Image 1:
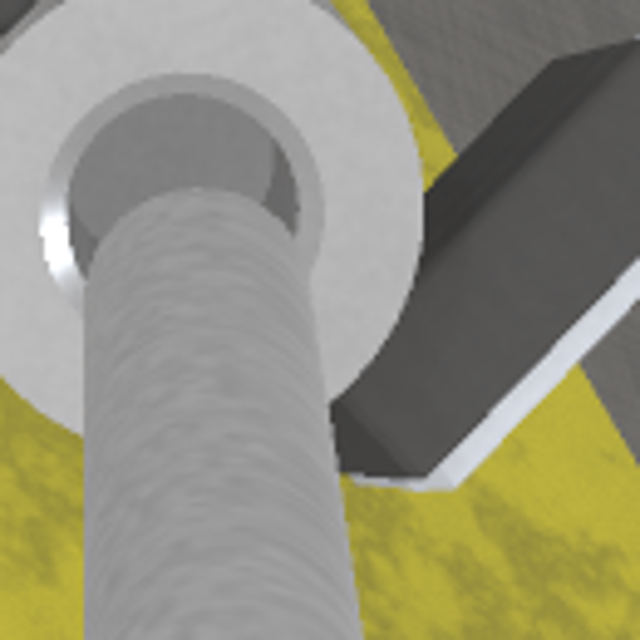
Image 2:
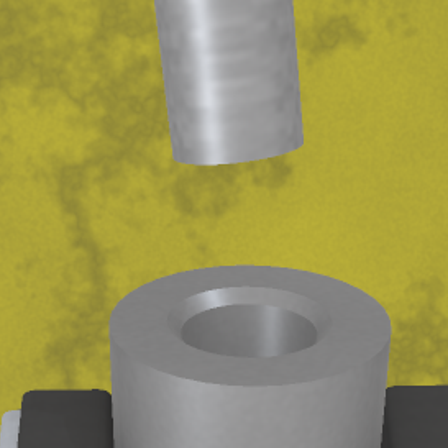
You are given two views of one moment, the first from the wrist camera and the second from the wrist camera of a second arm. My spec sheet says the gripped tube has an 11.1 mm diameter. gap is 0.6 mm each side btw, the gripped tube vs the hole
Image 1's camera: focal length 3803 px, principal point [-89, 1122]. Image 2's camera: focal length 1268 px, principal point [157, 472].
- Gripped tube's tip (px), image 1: [197, 298]
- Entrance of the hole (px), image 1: [182, 217]
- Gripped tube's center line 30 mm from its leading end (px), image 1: [214, 539]
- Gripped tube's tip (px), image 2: [238, 149]
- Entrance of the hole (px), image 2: [249, 320]
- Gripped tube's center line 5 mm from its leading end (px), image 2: [232, 88]
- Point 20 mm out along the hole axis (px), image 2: [255, 97]
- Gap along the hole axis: 15 mm
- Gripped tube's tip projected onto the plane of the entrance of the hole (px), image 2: [234, 315]
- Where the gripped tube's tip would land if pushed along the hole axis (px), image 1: [184, 248]
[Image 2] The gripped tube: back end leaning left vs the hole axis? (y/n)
Yes
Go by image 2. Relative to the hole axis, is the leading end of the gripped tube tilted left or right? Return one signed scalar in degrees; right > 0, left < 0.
6.9
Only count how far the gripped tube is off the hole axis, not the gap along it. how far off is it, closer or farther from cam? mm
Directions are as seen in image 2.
farther, 1 mm
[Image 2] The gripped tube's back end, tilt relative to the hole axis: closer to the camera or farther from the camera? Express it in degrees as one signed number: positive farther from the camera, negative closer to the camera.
6.9
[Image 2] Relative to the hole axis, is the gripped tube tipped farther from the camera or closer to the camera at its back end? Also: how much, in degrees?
Farther, 6.9 degrees
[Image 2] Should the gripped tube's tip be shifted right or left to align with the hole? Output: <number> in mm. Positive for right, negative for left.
1
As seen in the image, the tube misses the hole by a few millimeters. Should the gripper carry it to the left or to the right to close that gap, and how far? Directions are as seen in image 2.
To the right, 1 mm
